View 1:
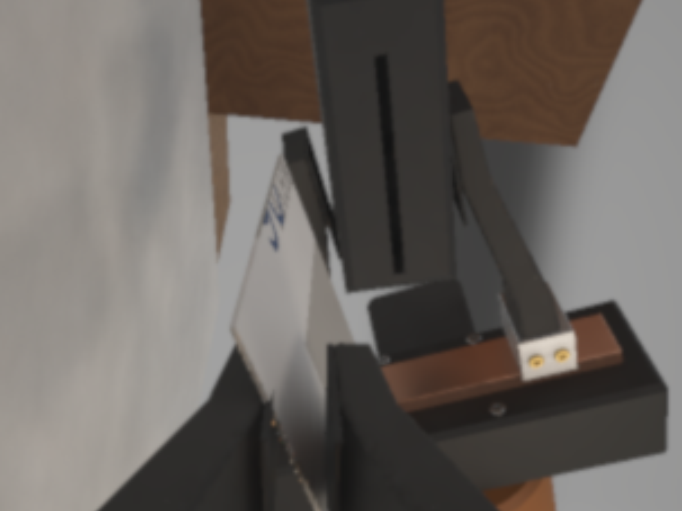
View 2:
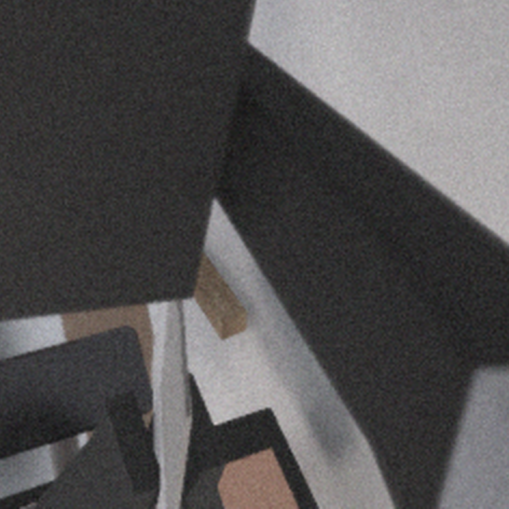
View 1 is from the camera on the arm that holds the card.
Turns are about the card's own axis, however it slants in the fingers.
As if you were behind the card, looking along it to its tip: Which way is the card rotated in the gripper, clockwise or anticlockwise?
anticlockwise

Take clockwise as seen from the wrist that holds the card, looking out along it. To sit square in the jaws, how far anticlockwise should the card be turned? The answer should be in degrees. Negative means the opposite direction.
-21

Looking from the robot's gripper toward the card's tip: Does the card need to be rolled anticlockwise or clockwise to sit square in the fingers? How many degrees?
21° clockwise
